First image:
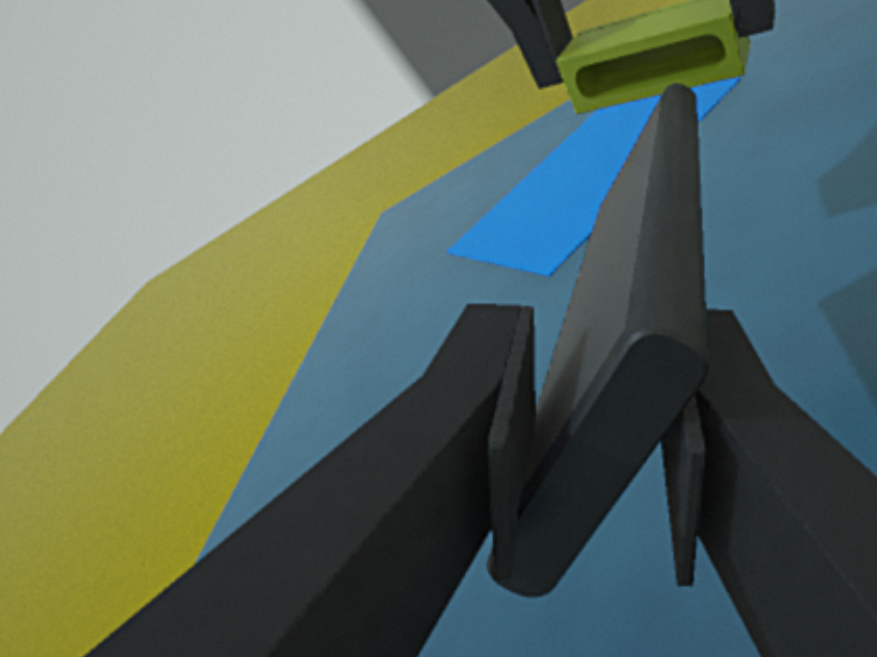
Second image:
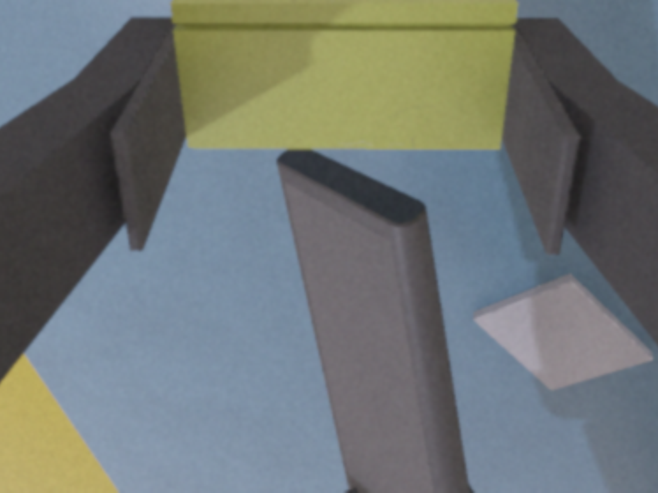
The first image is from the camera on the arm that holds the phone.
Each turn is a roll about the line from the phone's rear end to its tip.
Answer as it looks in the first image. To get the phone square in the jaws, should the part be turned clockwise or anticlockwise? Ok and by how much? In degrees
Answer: 26 degrees anticlockwise
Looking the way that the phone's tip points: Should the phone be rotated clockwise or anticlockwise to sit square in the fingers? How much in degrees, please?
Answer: 26 degrees anticlockwise
